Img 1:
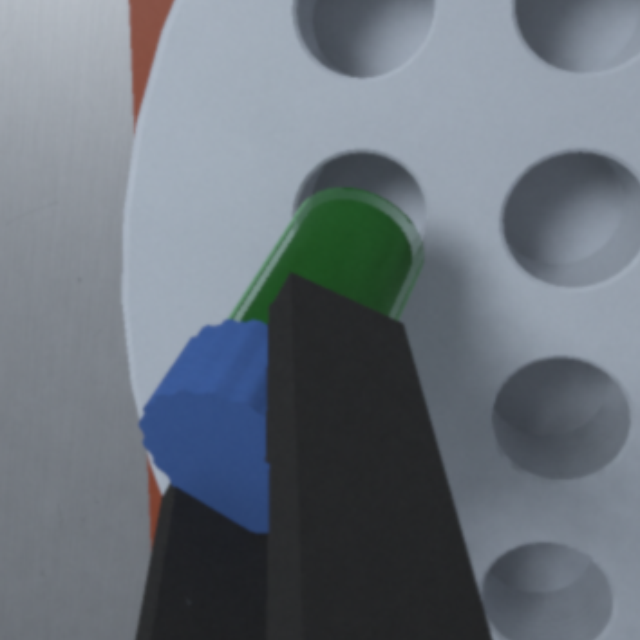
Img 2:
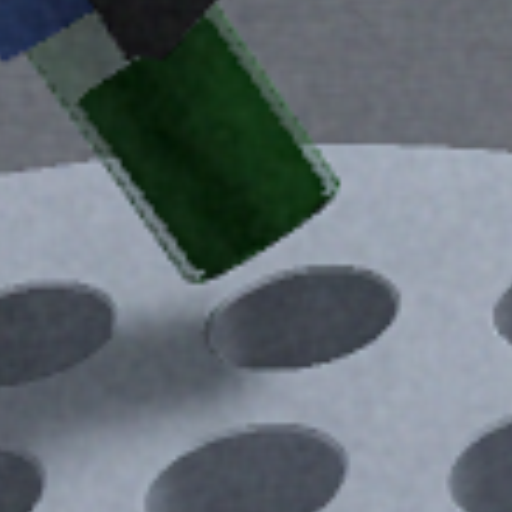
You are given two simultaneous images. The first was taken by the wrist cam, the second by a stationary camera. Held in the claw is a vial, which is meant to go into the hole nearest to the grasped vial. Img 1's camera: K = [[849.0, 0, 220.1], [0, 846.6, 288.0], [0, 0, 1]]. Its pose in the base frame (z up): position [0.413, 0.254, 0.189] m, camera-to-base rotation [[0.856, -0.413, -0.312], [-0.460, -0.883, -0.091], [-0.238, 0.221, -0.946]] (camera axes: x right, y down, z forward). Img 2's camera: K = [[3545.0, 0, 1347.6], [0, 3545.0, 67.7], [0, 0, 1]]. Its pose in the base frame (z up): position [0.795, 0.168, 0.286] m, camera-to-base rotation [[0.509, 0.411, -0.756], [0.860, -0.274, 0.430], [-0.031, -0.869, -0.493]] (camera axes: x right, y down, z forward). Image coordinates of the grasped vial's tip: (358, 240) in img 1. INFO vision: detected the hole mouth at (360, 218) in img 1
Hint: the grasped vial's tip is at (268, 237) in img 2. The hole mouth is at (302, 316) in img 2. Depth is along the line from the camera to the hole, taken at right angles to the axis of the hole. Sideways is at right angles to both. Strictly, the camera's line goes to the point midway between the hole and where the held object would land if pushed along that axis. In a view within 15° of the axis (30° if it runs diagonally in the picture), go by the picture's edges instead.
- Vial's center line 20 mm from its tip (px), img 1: (315, 319)
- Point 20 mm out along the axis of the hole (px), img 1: (349, 236)
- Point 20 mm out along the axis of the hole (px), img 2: (274, 184)
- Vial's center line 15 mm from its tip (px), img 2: (199, 140)
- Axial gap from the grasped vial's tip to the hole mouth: 12.7 mm
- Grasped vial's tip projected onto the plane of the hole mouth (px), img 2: (285, 320)
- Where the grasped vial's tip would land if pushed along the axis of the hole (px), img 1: (364, 228)
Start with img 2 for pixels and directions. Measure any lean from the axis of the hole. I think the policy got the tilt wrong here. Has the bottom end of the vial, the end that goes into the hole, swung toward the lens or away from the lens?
toward
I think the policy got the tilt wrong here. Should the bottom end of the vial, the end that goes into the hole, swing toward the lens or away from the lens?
away
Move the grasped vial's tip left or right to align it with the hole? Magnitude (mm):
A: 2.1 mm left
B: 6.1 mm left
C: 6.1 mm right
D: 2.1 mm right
D
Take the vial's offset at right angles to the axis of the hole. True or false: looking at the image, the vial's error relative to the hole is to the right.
False
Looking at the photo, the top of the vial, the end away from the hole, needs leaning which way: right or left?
right
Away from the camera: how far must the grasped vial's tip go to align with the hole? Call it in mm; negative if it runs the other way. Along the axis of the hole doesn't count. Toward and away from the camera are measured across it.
0.2
